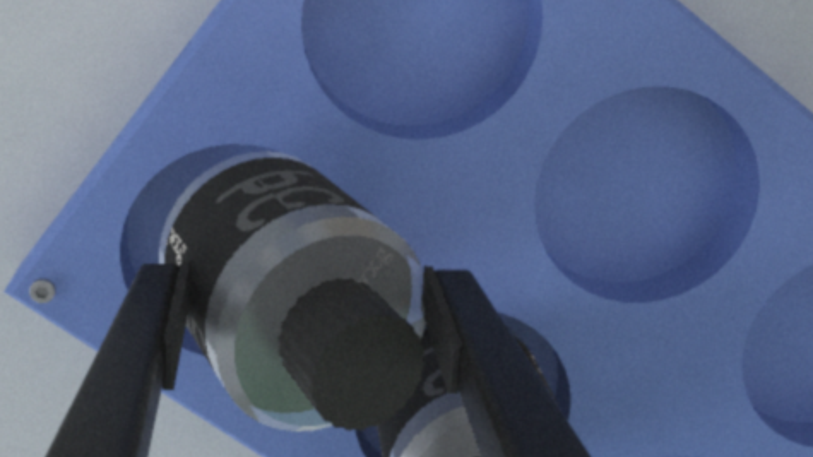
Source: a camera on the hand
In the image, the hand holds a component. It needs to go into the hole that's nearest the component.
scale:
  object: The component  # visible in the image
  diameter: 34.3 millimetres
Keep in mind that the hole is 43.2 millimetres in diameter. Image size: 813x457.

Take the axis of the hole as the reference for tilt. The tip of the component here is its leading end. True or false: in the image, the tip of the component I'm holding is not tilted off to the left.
False
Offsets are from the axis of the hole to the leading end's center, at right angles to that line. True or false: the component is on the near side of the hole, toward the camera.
True
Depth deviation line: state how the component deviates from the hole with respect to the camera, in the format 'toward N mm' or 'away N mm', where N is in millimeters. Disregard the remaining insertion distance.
toward 5.7 mm
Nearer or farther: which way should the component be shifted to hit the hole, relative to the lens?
Farther
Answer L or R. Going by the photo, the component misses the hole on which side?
R
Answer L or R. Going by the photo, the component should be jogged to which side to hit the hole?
L
